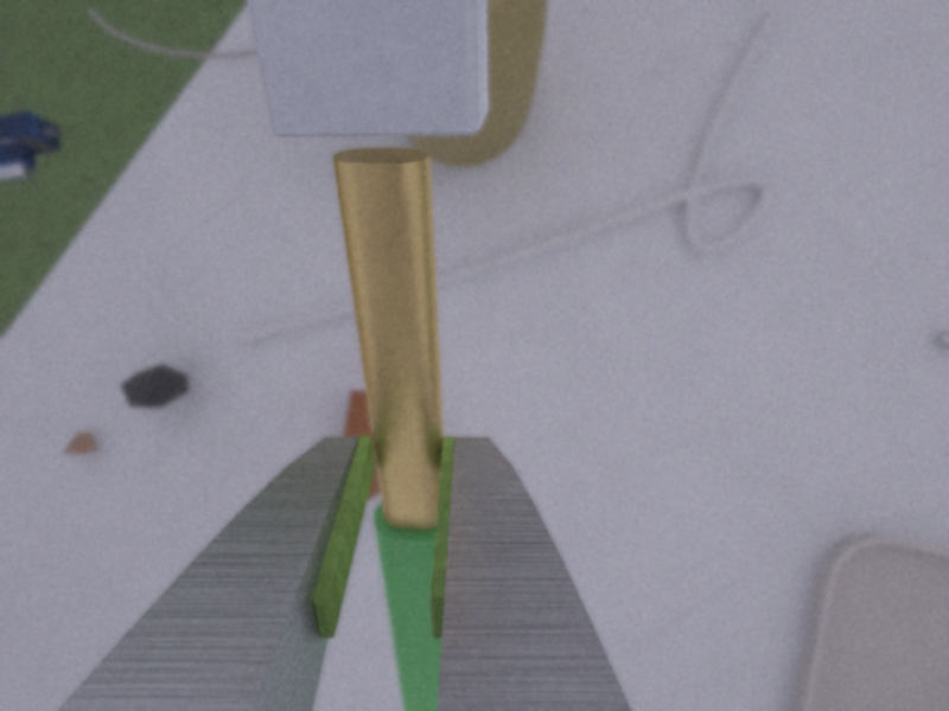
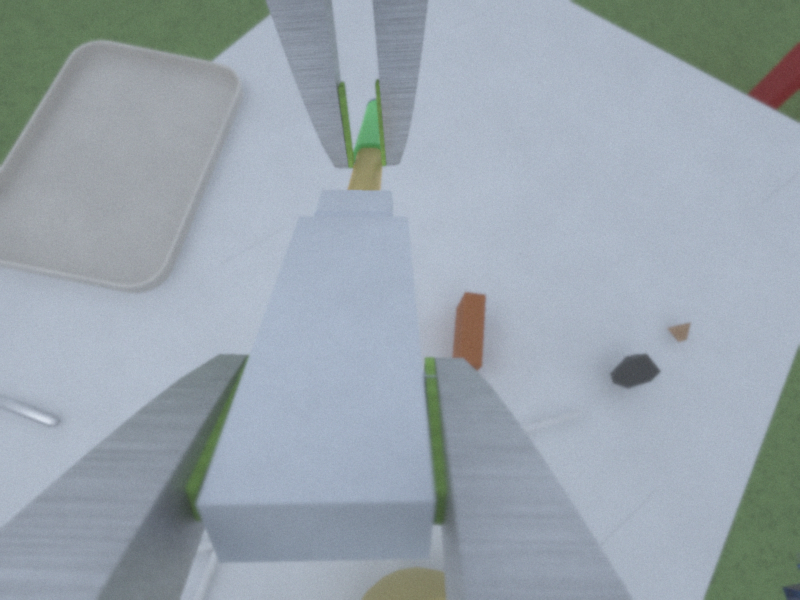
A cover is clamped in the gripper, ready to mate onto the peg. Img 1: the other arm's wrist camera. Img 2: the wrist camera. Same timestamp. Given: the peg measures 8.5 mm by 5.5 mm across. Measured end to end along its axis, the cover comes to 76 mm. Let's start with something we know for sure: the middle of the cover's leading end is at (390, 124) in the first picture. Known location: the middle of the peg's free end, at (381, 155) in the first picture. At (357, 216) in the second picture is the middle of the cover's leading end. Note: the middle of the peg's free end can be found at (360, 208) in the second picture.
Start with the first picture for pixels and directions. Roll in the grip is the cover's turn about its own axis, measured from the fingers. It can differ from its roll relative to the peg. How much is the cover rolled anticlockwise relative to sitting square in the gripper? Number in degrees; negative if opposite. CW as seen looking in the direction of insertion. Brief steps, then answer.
Across its leading end, its midline runs from (298, 125) to (484, 122)
Square in the fingers, that would run from (298, 125) to (484, 122)
So it's rolled about 0°
Answer: 0
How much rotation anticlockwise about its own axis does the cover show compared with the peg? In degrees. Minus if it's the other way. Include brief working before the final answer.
Across its leading end, its midline runs from (298, 125) to (484, 122)
Matched to the peg, that would run from (298, 125) to (484, 122)
So it's rolled about 0°
Answer: 0
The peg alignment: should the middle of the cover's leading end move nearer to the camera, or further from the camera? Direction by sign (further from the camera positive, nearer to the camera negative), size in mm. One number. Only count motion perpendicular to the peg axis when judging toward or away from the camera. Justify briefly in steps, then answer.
The first picture: leading end at (390, 124), peg at (381, 155)
The second picture: leading end at (357, 216), peg at (360, 208)
Let g be the gap along the axis, d the offset away from the first picture's camera, and s the offset to the right in the first picture
s ≈ 1.0 mm
In the first picture it looks 2.5 mm out along the axis: 0.97 g + 0.23 d = 2.5
In the second picture it looks 2.1 mm out along the axis: 0.36 g + 0.85 d + 0.38 s = 2.1
Solving: g = 2.3 mm, d = 1.0 mm
Answer: -1.0
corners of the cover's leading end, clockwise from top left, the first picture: (269, 138), (322, 115), (488, 112), (478, 135)
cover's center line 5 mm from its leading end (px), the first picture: (384, 58)
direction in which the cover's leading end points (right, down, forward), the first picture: [0.02, 0.86, 0.51]
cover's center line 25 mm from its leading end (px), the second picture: (350, 272)
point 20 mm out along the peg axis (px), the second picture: (354, 244)
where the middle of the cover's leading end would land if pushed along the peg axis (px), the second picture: (358, 213)
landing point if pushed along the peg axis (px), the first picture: (392, 151)
